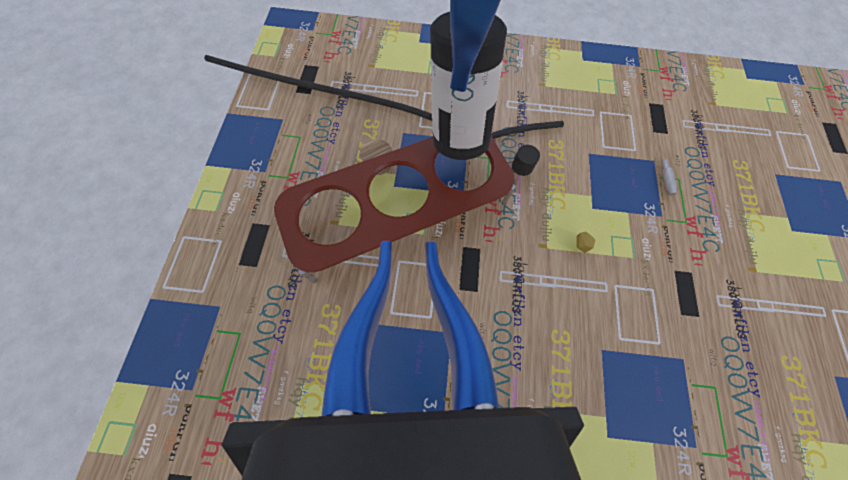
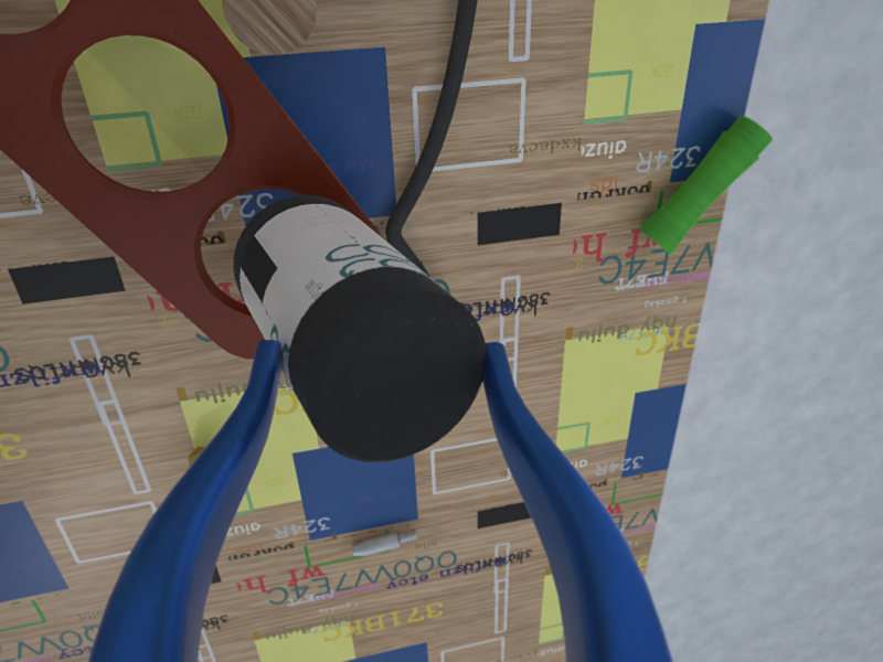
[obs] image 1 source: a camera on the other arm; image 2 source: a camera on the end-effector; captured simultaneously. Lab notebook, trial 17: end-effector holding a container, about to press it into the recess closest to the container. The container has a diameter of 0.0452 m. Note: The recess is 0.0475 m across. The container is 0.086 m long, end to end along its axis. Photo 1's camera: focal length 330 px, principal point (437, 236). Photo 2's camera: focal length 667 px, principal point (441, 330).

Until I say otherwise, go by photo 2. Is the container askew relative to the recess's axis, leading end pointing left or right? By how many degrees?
left, 13.0 degrees
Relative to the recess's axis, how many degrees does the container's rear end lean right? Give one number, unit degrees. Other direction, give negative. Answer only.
13.0
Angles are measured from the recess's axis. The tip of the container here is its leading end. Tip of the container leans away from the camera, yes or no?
Yes
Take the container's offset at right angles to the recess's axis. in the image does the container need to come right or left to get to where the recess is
left
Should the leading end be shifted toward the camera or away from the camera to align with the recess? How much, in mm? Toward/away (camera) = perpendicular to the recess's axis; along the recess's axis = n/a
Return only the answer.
away, 4.8 mm
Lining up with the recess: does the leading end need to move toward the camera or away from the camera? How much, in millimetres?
away, 4.8 mm
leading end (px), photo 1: (461, 142)
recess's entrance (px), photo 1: (463, 164)
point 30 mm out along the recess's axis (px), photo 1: (467, 141)
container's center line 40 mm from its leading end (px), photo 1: (464, 96)
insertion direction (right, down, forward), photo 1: [-0.04, 0.35, 0.94]
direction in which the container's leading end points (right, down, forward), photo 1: [0.01, 0.56, 0.83]
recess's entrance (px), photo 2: (271, 255)
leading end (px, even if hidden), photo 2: (302, 260)
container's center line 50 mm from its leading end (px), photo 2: (352, 321)
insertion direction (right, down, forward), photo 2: [-0.23, -0.53, 0.82]
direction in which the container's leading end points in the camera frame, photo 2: [-0.44, -0.42, 0.79]
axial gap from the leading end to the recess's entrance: 14.9 mm
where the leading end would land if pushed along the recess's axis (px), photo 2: (299, 241)
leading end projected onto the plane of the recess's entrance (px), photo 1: (459, 153)
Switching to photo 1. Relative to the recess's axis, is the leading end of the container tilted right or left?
right
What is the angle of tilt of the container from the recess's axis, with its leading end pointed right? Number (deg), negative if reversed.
5.0
